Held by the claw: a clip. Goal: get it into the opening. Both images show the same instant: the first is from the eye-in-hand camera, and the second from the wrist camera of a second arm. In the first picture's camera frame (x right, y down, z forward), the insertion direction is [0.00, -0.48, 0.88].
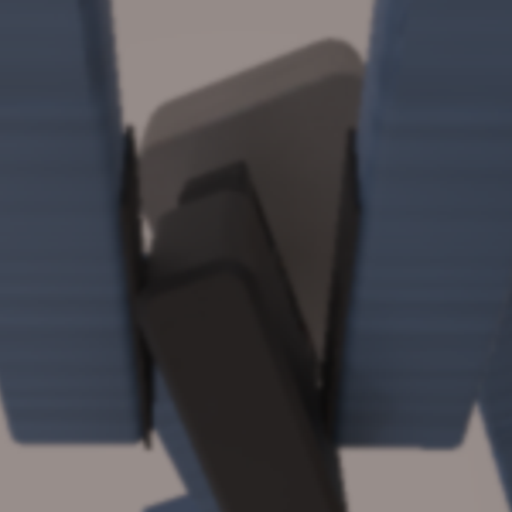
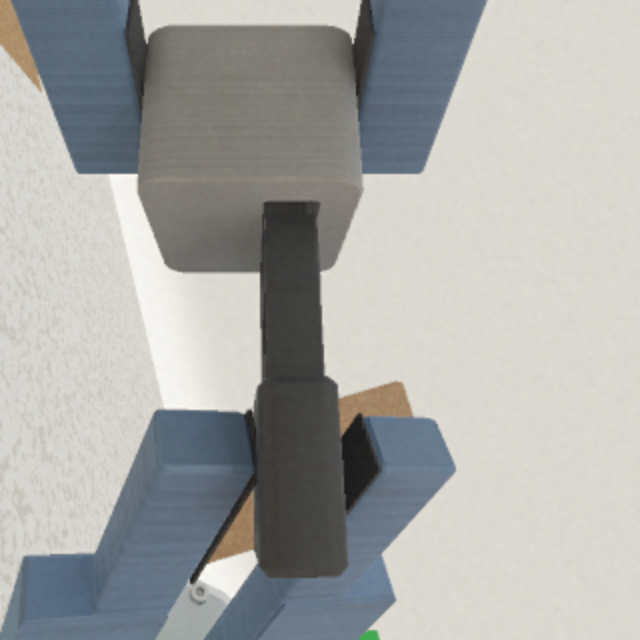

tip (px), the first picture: x=250, y=267
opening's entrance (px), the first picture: x=258, y=290
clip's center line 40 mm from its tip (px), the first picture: x=250, y=405
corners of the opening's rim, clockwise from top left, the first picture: x=183, y=194, x=247, y=169, x=327, y=379, x=267, y=400
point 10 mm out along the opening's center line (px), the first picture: x=259, y=319
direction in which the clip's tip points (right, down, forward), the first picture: [0.01, -0.49, 0.87]
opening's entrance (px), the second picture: x=287, y=235
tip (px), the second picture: x=285, y=243
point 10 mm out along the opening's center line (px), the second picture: x=288, y=295
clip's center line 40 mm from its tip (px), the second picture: x=293, y=507
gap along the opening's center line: 0.2 mm
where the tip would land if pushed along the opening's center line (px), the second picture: x=285, y=241
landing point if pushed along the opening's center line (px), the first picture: x=250, y=267
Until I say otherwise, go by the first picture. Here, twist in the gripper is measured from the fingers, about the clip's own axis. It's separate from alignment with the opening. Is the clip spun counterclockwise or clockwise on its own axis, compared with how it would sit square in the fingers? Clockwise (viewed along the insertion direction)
counterclockwise
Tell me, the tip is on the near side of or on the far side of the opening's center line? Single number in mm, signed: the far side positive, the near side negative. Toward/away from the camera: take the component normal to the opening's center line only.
-3.1
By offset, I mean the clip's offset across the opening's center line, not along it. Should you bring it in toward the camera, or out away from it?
Out away from it
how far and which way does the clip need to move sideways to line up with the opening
0.9 mm right
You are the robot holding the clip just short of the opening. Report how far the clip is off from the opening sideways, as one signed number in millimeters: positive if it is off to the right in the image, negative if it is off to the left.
-0.9 mm
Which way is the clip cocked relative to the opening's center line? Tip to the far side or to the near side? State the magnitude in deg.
0°
